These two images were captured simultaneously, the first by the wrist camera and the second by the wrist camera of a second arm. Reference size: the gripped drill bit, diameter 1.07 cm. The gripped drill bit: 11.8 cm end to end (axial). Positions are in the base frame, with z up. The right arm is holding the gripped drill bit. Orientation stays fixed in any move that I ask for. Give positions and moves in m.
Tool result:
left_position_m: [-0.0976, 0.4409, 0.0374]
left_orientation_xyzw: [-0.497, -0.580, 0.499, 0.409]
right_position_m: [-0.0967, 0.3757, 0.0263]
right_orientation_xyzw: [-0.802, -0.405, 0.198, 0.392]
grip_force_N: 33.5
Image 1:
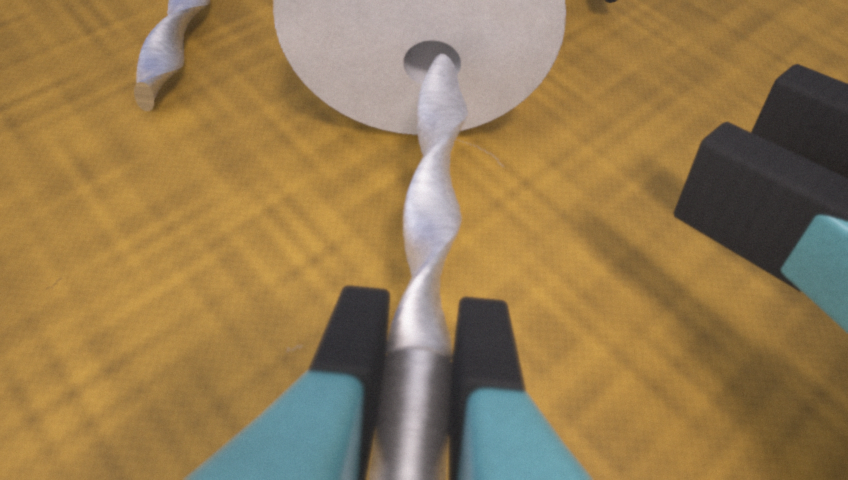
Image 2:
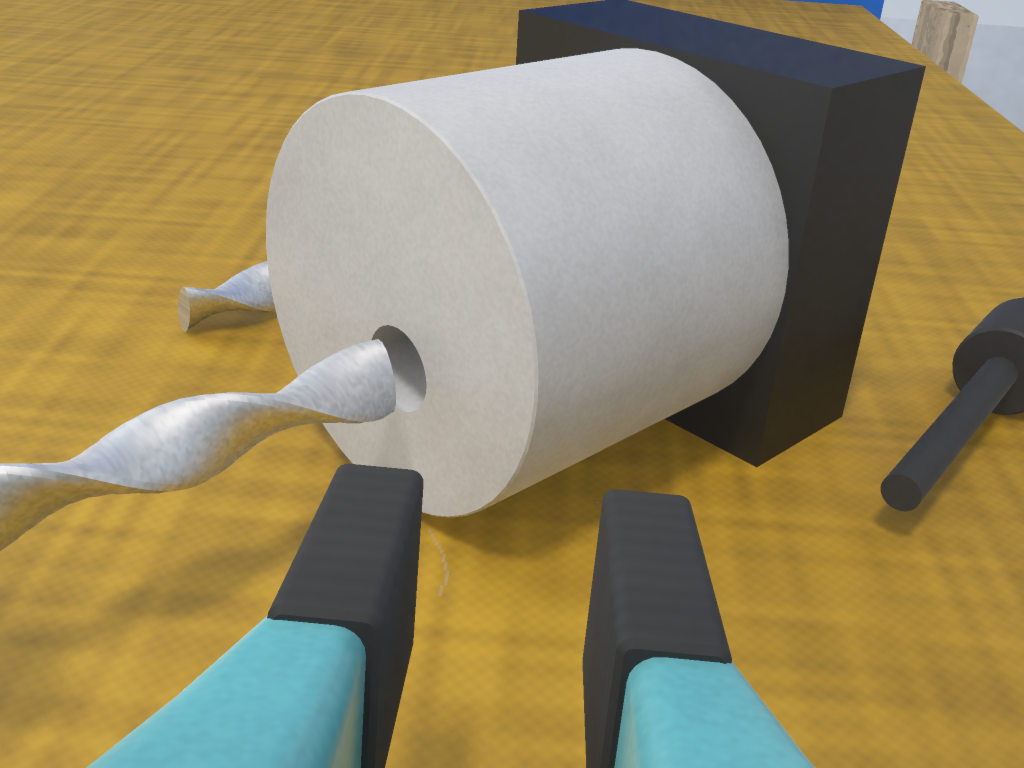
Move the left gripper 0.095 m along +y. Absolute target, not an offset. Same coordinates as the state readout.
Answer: [-0.0976, 0.5359, 0.0374]
